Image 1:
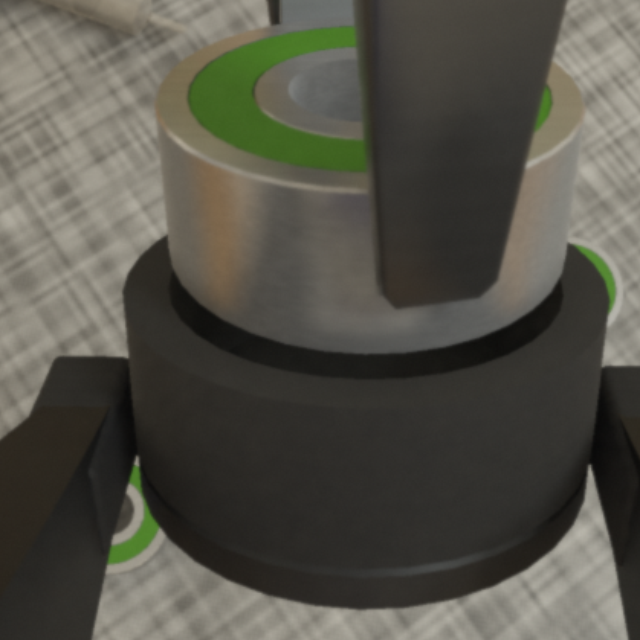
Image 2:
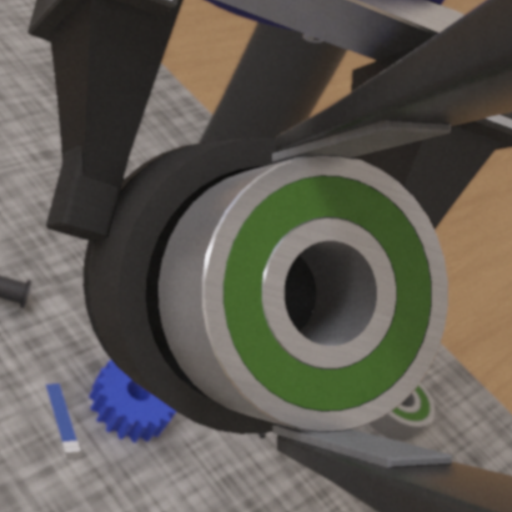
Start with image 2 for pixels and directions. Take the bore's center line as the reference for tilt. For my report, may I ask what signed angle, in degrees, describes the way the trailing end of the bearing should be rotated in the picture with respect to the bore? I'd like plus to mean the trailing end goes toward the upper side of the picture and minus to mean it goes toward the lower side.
-8°
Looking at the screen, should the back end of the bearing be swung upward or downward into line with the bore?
downward
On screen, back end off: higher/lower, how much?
Higher, 8°
